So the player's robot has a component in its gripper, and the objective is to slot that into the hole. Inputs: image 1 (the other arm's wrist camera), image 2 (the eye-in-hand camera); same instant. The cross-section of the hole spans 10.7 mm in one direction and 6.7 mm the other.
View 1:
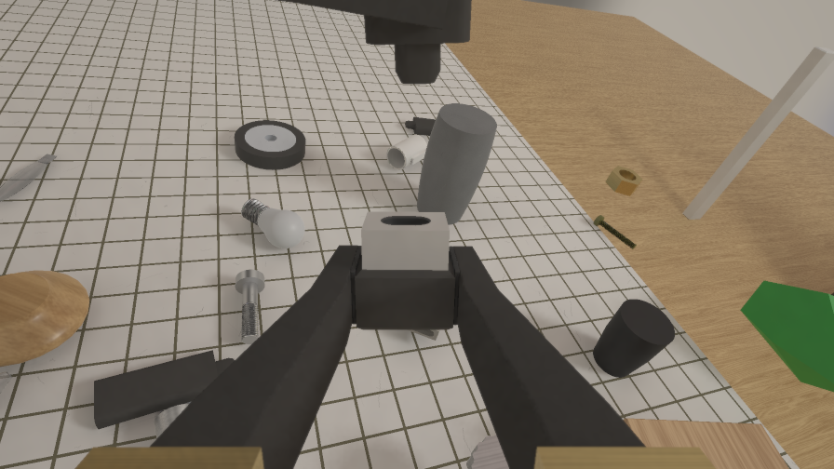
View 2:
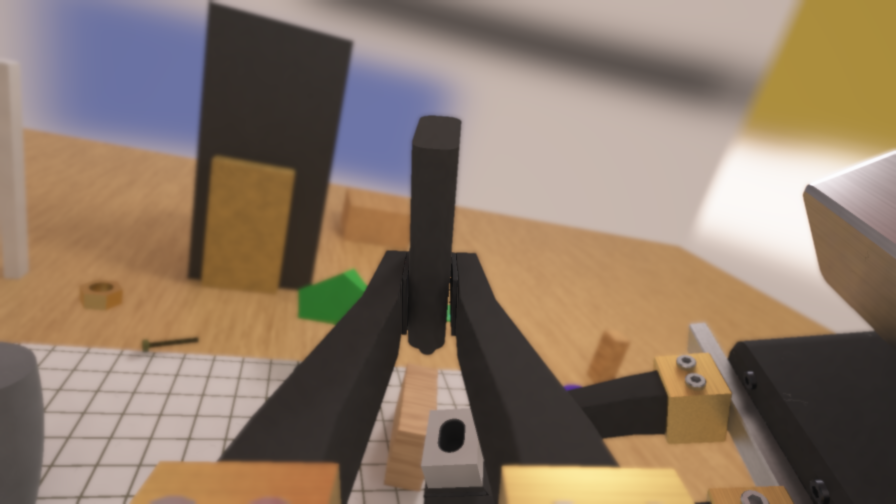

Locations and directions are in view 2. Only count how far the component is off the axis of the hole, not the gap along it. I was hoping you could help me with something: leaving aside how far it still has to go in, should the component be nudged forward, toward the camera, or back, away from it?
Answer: forward
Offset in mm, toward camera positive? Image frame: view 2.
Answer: -3 mm
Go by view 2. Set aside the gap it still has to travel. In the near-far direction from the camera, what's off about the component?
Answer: It's too far from the camera.
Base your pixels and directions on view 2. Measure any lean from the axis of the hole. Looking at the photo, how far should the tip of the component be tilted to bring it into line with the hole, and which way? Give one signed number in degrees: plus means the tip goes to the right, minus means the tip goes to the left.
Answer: 13°
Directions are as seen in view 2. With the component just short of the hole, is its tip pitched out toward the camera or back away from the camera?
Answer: Back away from the camera
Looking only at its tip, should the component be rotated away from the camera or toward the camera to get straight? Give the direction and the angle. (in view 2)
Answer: Toward the camera, 6°
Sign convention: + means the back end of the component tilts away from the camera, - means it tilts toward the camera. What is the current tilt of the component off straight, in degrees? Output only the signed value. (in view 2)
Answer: -6
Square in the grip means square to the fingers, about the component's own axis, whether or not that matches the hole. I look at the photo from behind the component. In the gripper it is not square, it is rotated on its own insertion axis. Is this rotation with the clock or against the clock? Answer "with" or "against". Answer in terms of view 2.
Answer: with
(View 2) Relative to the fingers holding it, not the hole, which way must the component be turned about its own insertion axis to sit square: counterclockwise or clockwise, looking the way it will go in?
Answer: Counterclockwise
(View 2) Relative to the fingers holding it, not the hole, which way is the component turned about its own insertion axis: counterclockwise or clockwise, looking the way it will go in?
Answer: Clockwise
